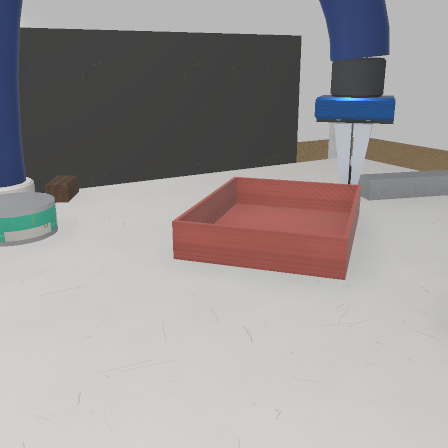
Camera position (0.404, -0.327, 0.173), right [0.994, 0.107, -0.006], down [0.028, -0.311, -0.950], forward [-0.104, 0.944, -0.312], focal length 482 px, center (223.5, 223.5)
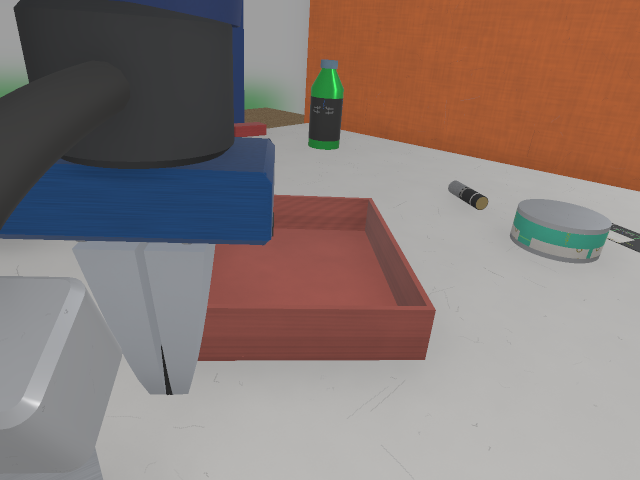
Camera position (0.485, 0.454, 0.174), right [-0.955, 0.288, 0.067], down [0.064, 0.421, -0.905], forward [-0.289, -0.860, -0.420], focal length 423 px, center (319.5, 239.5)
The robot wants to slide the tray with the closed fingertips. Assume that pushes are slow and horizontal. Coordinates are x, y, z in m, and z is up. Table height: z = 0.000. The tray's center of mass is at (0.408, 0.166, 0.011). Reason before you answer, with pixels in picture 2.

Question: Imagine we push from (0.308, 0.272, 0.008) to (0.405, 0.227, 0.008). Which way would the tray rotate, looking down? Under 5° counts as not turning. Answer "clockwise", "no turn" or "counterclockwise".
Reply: Center of mass: (294, 266)
Path: (480, 334) to (319, 312)
Looking along the push, its line passes 0.054 m left of the center of mass.
Pushing on the left turns it clockwise.
Answer: clockwise
